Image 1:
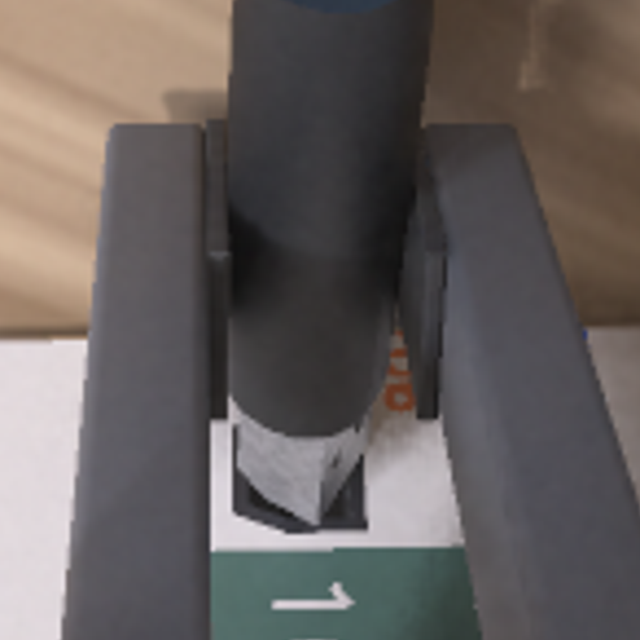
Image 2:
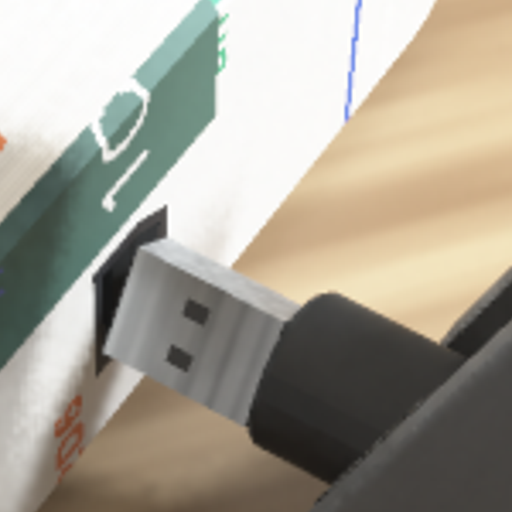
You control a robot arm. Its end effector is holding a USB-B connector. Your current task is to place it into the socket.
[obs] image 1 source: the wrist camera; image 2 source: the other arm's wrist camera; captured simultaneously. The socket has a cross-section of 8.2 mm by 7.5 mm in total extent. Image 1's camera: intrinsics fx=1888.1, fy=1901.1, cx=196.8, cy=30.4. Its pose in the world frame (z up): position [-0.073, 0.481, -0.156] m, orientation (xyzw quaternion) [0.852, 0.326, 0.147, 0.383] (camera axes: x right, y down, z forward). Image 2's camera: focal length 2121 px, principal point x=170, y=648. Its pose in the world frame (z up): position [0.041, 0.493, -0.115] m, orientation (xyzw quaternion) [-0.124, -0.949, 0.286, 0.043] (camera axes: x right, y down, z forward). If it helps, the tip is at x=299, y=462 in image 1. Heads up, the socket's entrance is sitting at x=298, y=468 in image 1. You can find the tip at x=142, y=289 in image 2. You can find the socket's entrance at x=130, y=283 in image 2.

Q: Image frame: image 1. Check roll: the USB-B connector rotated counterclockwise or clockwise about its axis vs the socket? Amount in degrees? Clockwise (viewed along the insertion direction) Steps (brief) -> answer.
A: Across its tip, its midline runs from x=256, y=439 to x=343, y=485
Matched to the socket, that would run from x=249, y=462 to x=348, y=462
So it's rolled about 31° clockwise
Final answer: Clockwise, 31°

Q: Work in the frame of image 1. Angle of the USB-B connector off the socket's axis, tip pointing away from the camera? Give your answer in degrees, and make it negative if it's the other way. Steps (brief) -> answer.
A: Tip at x=299, y=462
30 mm back along its center line: x=318, y=206
If it were straight, that would be at x=299, y=220
The difference has a component of 14.0 px away from the camera
At about 13.21 px/mm, that's 14.0 / 13.21 = 1.1 mm
Its rear end leans asin(1.1 / 30) = 2° that way, so its tip points towards the camera
Final answer: -2

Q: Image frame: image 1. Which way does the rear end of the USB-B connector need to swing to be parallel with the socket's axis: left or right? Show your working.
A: Tip at x=299, y=462
30 mm back along its center line: x=318, y=206
If it were straight, that would be at x=299, y=220
The difference has a component of 18.4 px right
At about 16.19 px/mm, that's 18.4 / 16.19 = 1.1 mm
Its rear end leans asin(1.1 / 30) = 2° that way, so its tip points left
Final answer: Left
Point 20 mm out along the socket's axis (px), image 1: x=298, y=318
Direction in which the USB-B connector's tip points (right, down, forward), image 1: [0.00, 0.69, 0.72]
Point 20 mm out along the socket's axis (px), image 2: x=385, y=398
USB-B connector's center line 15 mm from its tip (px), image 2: x=326, y=385
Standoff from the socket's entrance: 1.0 mm
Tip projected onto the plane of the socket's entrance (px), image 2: x=130, y=284
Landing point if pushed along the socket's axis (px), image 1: x=299, y=468
